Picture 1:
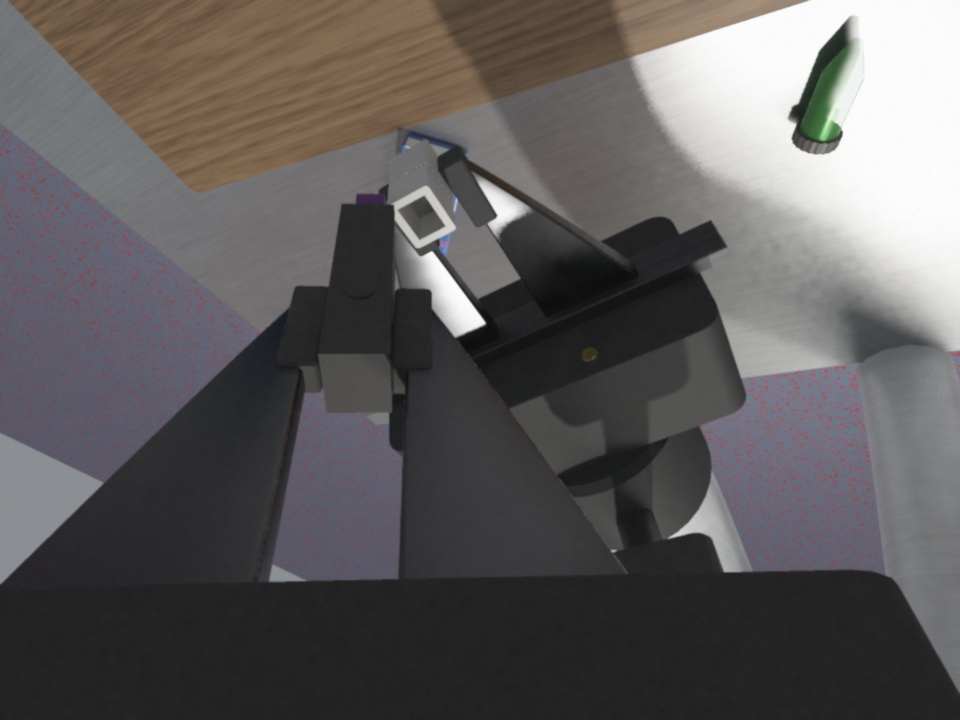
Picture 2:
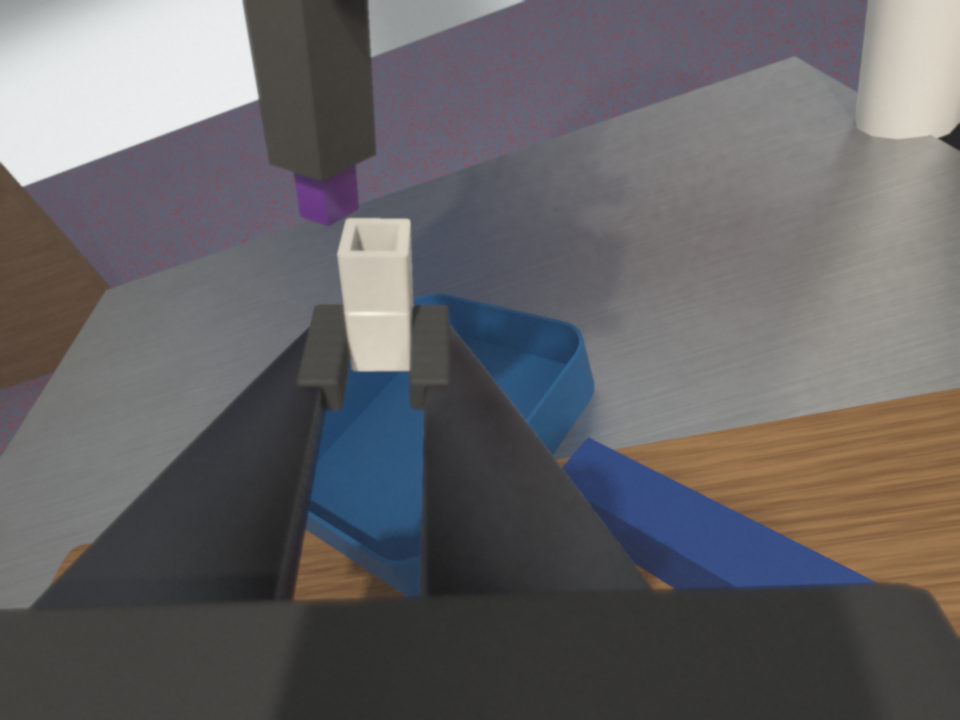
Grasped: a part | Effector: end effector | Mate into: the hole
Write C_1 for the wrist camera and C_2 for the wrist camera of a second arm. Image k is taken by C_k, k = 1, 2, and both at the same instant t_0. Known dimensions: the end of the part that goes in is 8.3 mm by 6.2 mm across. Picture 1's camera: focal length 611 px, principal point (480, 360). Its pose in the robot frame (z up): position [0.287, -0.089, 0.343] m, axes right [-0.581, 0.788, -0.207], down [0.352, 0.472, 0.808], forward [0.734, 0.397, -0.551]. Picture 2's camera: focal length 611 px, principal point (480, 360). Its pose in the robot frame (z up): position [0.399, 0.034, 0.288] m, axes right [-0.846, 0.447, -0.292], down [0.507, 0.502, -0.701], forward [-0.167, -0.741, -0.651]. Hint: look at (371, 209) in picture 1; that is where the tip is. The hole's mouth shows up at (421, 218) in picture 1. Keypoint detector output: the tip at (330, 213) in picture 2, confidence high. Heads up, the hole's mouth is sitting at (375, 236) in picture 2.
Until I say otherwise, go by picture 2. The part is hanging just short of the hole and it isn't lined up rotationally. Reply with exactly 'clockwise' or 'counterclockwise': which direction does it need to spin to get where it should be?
counterclockwise
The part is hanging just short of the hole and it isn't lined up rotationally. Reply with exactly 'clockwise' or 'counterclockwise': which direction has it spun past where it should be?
clockwise
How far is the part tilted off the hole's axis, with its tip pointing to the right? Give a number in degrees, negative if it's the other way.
-1
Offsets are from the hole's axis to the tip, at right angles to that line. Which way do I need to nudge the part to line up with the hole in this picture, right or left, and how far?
Right, 7.2 mm
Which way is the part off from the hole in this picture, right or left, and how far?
Left, 7.2 mm
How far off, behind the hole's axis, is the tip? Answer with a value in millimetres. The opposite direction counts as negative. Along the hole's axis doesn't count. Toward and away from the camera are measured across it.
9.1
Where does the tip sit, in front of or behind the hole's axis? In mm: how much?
Behind, 9.1 mm
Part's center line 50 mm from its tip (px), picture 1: (358, 362)
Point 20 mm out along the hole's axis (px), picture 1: (422, 269)
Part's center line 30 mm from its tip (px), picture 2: (309, 20)
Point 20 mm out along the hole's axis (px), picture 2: (365, 113)
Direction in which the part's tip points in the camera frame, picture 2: [-0.06, 0.77, 0.63]
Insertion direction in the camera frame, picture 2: [-0.04, 0.77, 0.63]
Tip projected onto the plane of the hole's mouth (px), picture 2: (330, 214)
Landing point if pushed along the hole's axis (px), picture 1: (371, 208)
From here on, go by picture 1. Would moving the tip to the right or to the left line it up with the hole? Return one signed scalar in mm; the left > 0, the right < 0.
-11.5
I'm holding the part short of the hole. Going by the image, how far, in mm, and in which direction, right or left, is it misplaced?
11.5 mm, left
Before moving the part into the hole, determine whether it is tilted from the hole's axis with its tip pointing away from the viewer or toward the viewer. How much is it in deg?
Away, 1 degree
